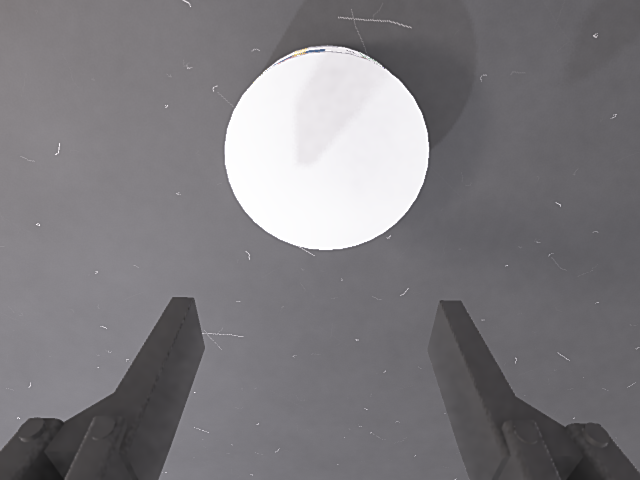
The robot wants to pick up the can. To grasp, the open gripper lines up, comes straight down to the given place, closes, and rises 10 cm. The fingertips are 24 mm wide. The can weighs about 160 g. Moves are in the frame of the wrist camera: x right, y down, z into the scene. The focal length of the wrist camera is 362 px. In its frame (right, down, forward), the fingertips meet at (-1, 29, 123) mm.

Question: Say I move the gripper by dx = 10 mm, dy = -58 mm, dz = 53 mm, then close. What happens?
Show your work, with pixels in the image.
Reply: Open fingertips: (257, 180) and (419, 182)
Their height above the table: 17 mm
Way in: a finger hits the can at (235, 195).
Answer: A finger hits the can on the way in.
